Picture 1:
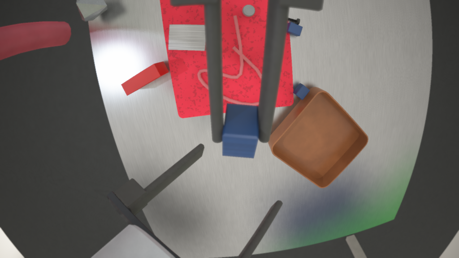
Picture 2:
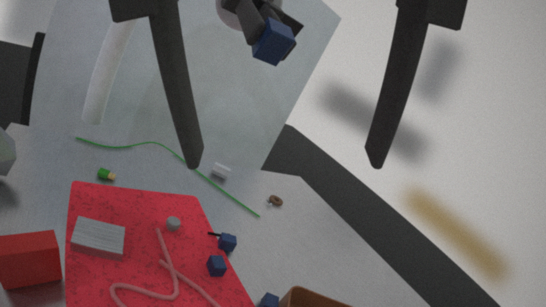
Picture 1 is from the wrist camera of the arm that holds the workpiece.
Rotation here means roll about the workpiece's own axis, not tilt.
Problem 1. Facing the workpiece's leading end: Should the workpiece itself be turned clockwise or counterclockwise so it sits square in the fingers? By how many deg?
clockwise, 5.0°

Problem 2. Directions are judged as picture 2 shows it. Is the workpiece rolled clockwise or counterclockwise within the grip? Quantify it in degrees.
counterclockwise, 5.0°

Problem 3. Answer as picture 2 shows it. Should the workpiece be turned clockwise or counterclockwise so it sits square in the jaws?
clockwise
